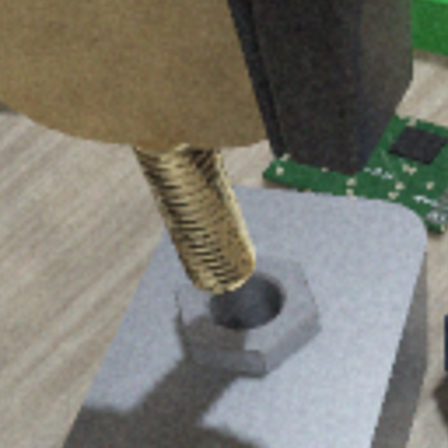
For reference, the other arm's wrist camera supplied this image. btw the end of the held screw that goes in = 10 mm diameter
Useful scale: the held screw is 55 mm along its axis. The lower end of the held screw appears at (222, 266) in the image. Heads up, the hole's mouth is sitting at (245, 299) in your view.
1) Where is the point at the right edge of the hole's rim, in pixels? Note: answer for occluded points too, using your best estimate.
(281, 293)

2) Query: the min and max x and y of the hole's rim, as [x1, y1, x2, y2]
[208, 273, 281, 327]

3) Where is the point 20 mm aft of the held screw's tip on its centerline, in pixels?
(182, 165)

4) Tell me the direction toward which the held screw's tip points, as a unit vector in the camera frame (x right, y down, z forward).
[0.17, 0.50, 0.85]

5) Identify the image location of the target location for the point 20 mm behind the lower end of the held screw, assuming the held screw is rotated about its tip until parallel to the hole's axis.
(198, 149)

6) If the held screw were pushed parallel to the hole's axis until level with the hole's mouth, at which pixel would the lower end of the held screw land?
(232, 316)

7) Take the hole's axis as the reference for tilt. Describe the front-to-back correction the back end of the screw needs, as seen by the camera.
Leaning away from the camera

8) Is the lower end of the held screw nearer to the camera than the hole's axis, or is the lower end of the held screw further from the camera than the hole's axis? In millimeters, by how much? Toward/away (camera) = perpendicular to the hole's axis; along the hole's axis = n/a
3 mm nearer

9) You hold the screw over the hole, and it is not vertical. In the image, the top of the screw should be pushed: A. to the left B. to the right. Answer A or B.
B

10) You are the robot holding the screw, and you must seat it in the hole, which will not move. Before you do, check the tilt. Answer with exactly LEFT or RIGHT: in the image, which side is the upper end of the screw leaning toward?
LEFT
